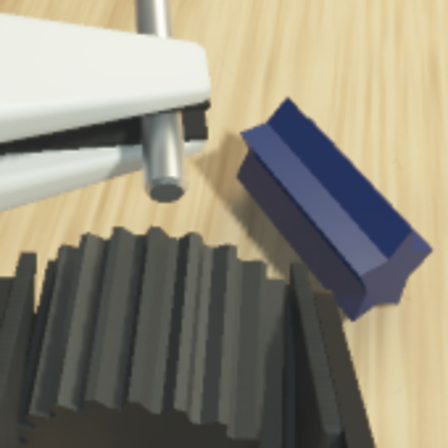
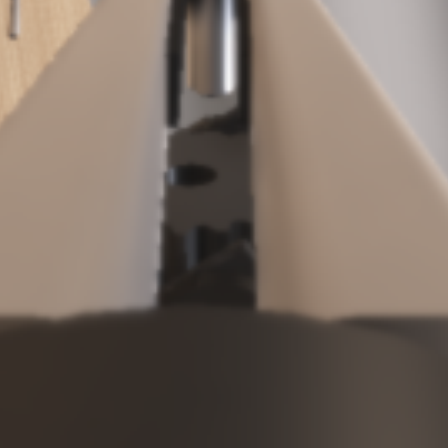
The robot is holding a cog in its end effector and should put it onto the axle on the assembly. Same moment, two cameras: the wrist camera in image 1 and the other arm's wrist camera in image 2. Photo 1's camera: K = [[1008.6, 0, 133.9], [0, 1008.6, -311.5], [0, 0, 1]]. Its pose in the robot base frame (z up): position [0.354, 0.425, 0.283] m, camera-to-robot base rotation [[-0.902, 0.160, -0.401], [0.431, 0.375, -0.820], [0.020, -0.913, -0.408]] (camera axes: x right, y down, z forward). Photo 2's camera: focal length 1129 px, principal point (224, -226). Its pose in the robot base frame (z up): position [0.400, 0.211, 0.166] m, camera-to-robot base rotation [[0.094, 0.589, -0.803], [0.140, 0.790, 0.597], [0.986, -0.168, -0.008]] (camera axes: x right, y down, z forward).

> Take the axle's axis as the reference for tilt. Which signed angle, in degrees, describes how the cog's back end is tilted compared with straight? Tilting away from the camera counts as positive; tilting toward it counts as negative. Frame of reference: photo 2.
-11°
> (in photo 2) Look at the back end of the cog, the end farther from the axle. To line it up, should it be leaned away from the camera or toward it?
Away
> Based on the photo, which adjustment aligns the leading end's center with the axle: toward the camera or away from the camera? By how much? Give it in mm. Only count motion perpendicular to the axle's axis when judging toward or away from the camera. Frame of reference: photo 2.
away, 0.5 mm
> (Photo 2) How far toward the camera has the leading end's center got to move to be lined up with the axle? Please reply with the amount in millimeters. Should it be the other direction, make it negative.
-0.5
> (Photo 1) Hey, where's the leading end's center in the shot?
(168, 296)
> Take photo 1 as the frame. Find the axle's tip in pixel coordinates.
(166, 193)
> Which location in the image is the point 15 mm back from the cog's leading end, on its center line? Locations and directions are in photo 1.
(155, 421)
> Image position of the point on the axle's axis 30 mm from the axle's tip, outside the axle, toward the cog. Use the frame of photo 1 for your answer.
(184, 433)
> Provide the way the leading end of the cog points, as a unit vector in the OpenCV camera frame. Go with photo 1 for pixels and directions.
[0.14, -0.54, 0.83]
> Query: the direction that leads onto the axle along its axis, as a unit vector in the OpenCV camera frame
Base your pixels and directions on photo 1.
[-0.05, -0.55, 0.83]
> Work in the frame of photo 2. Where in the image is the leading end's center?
(190, 175)
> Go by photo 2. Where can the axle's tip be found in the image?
(211, 87)
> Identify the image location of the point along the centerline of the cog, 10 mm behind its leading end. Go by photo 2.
(191, 246)
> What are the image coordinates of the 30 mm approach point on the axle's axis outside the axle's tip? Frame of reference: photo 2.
(212, 281)
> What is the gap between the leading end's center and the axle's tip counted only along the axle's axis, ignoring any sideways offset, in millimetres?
12.8 mm
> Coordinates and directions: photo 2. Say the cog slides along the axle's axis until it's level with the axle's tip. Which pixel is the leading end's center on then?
(189, 89)
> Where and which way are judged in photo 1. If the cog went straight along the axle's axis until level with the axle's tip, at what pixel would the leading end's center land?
(162, 204)
